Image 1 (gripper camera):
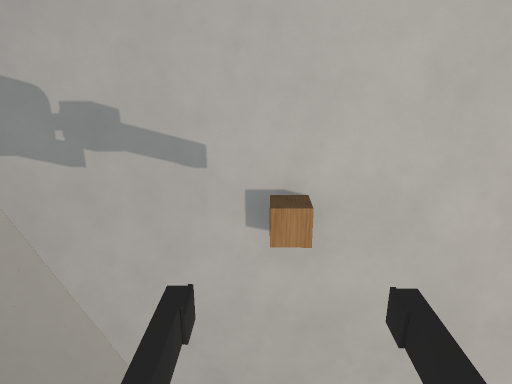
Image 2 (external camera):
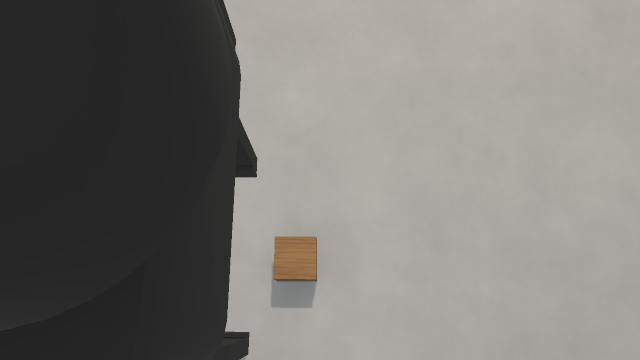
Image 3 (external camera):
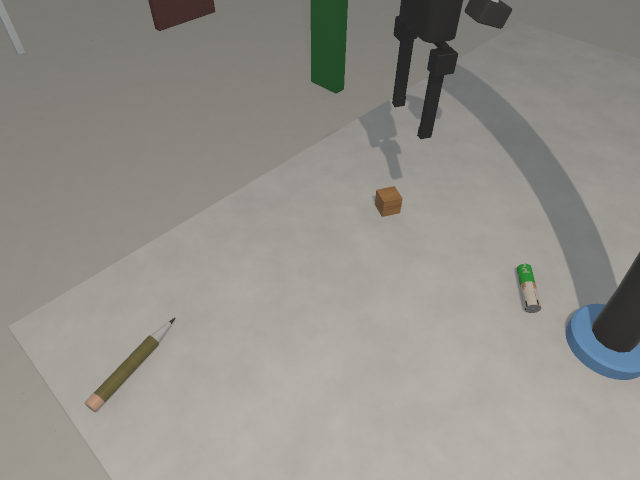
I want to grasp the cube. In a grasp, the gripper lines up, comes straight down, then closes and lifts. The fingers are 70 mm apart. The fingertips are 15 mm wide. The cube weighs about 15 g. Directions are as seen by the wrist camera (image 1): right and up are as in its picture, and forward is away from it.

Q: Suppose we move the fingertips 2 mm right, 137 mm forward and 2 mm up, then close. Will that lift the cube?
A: No.

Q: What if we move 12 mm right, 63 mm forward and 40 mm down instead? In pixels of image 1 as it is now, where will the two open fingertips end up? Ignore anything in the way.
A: (237, 340) and (366, 342)

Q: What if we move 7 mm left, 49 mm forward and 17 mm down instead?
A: (198, 304) and (338, 306)

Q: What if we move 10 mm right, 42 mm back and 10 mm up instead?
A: (204, 313) and (489, 317)

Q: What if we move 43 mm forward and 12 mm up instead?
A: (210, 249) and (354, 250)
